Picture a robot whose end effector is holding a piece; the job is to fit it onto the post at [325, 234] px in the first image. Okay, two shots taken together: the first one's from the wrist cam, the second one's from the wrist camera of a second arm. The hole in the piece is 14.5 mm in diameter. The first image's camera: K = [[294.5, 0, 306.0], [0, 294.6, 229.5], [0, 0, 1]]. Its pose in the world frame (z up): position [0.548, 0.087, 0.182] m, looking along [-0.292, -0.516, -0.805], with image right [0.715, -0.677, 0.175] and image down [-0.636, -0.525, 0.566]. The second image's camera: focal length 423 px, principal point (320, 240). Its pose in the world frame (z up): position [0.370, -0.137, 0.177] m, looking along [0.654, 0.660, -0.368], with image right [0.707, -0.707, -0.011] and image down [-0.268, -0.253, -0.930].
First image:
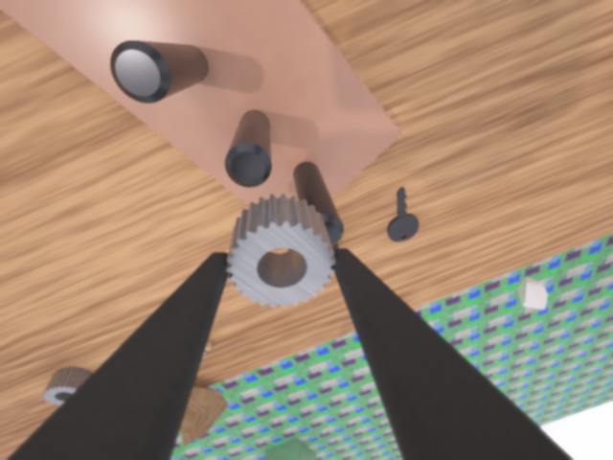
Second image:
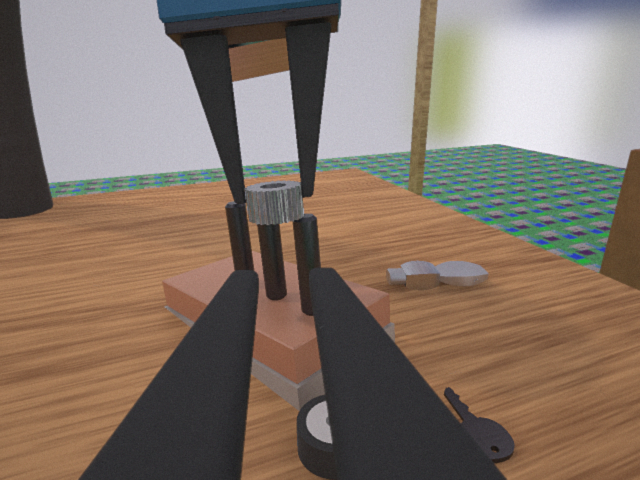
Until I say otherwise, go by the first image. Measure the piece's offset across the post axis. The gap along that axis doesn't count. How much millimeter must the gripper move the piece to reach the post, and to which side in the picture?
15.4 mm to the right
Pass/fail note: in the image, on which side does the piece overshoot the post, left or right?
Left
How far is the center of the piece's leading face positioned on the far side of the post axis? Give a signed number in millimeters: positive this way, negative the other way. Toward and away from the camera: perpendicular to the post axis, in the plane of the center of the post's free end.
-3.1
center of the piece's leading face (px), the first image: (280, 235)
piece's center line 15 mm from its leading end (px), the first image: (281, 262)
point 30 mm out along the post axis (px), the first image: (344, 295)
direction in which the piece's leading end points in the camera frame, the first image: [-0.11, -0.52, 0.85]
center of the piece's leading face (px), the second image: (276, 217)
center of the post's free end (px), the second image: (304, 215)
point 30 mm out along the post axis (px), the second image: (299, 161)
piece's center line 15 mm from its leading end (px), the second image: (273, 190)
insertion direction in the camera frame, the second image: [0.08, 0.95, 0.31]
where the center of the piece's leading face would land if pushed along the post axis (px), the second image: (276, 217)
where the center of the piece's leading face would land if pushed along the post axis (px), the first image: (280, 235)
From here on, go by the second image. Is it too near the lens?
No
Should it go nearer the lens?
Yes
